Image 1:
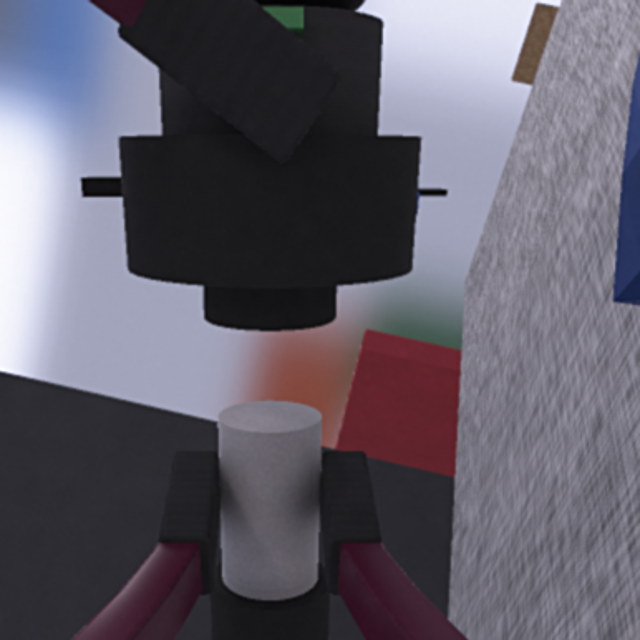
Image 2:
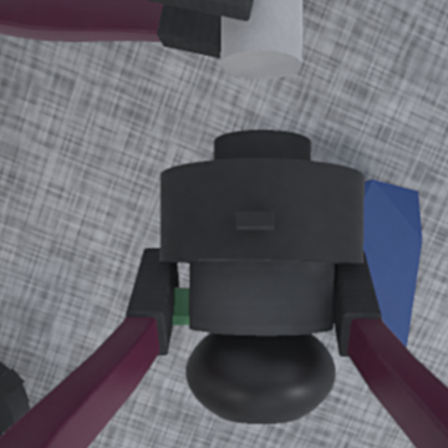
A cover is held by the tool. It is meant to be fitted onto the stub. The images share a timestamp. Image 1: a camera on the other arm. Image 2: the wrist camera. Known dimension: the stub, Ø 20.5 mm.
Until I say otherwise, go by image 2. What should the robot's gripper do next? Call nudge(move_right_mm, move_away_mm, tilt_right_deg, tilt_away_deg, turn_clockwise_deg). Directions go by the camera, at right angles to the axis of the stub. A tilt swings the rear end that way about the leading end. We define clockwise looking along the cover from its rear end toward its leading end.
nudge(-0.4, 0.0, 0, 0, 0)
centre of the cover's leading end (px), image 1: (269, 317)
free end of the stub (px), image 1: (270, 415)
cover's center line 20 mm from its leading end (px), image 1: (269, 204)
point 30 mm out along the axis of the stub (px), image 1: (270, 257)
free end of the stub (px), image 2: (261, 65)
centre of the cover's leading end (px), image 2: (262, 141)
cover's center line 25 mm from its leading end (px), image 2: (261, 239)
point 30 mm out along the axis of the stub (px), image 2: (260, 184)
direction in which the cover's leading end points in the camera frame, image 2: [0.01, -1.00, -0.03]
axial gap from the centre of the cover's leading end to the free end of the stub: 19 mm
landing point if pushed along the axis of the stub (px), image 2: (263, 65)
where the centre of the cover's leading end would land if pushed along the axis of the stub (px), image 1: (269, 415)
